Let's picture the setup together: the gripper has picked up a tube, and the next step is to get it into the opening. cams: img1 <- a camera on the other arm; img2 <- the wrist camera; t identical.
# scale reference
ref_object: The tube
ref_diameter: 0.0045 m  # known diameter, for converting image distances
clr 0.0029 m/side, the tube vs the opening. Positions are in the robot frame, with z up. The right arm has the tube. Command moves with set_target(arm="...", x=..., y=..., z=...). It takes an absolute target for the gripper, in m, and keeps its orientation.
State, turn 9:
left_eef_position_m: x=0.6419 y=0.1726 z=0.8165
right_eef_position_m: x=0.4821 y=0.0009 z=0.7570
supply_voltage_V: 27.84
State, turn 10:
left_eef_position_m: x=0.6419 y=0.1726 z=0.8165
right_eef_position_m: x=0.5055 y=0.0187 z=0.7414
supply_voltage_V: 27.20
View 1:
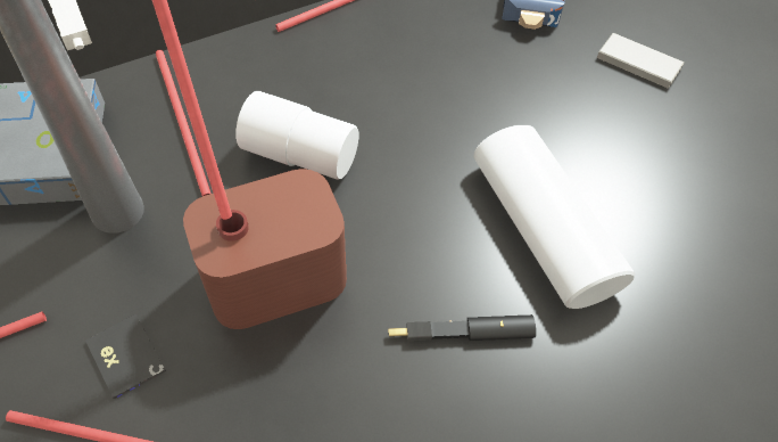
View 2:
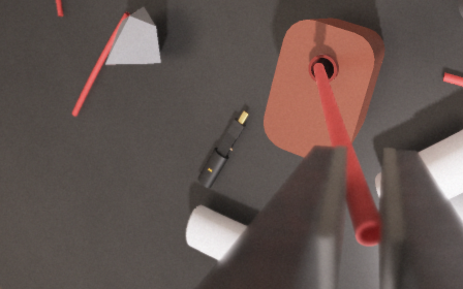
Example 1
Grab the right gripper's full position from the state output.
x=0.5055 y=0.0187 z=0.7414

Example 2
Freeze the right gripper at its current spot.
set_target(arm="right", x=0.5055, y=0.0187, z=0.7414)
